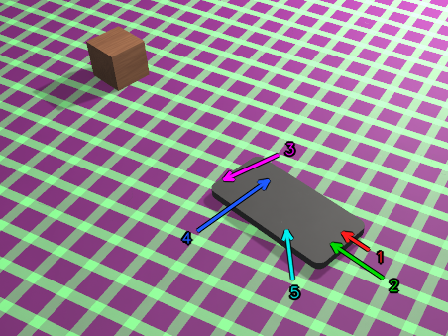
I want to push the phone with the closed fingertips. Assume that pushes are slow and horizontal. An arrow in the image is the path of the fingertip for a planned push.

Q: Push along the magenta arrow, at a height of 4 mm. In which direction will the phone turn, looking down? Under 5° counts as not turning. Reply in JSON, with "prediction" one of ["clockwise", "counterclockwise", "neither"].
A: {"prediction": "counterclockwise"}
